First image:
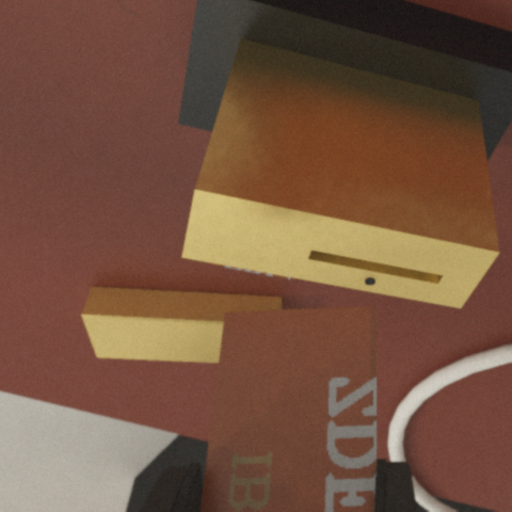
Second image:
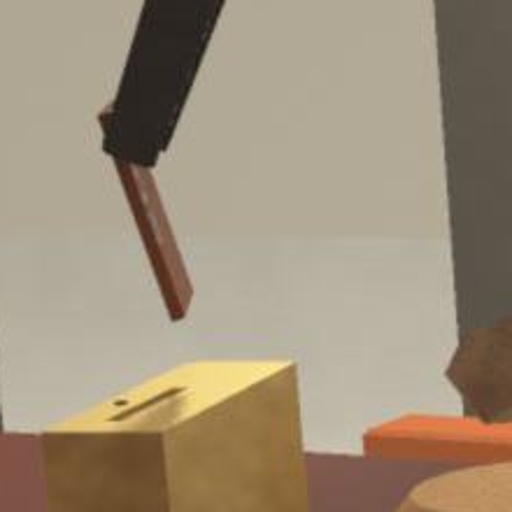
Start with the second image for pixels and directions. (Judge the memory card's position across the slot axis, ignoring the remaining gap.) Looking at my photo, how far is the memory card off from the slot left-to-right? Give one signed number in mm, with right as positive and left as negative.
+6.7 mm
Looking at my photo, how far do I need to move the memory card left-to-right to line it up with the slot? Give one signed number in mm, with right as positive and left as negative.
-6.7 mm
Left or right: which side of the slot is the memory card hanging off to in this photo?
right
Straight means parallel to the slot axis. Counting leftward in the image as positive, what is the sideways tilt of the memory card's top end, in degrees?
14°
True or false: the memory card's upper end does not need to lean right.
false
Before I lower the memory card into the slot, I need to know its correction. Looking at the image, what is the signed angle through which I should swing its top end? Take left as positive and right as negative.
-14°
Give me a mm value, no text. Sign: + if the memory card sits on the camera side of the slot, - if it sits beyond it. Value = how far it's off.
-11.0
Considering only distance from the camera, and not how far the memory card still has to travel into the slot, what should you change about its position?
Move it closer to the camera
